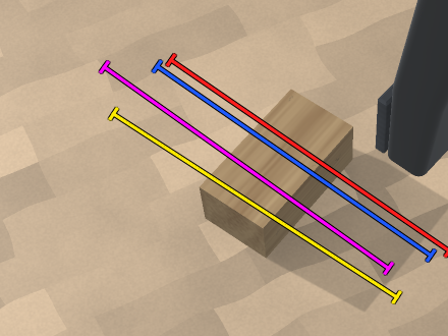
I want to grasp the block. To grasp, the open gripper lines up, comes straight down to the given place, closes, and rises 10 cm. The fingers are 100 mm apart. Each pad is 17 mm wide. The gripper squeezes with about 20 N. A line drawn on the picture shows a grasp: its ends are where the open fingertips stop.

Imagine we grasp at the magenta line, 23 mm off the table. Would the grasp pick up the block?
No.
